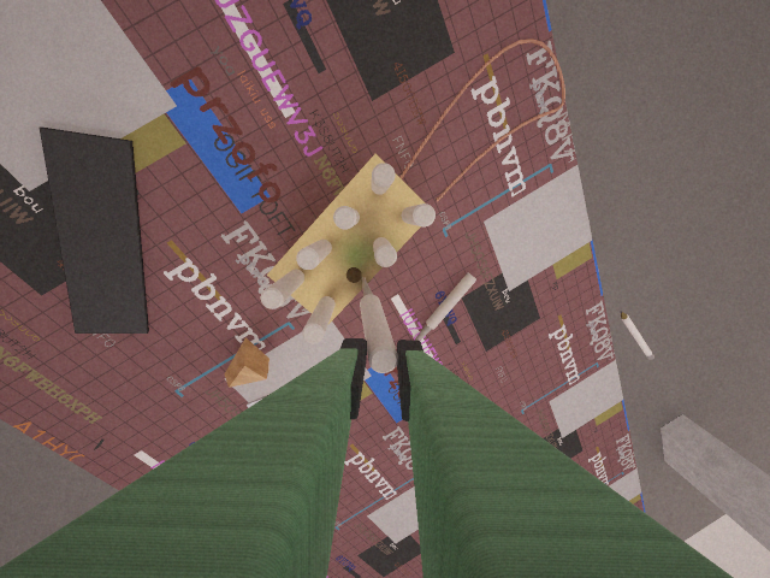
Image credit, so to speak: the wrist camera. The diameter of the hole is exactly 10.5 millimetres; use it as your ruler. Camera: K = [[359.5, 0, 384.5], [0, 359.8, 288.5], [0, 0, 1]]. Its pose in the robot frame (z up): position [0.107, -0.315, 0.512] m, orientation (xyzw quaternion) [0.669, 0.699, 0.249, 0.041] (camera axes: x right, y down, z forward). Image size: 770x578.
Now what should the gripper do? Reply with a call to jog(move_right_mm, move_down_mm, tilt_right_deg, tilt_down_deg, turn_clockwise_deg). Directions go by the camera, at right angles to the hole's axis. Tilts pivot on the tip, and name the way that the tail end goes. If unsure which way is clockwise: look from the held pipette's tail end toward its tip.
jog(-6.6, -1.8, -4, -5, 0)
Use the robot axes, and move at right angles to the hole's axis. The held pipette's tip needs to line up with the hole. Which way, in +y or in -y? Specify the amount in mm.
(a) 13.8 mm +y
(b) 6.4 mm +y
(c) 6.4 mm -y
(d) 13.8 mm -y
c
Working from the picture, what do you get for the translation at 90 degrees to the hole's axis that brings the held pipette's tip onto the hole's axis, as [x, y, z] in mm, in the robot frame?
[-1.1, -6.4, -1.9]
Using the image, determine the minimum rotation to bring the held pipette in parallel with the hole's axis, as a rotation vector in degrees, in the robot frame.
[5, -5, 0]
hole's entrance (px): (353,275)
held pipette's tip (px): (363,277)
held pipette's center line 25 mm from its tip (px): (366,288)
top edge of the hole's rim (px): (353,267)
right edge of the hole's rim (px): (361,275)
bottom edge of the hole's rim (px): (354,282)
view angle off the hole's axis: 10°
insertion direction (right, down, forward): [-0.04, -0.20, 0.98]
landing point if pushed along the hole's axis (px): (363,277)
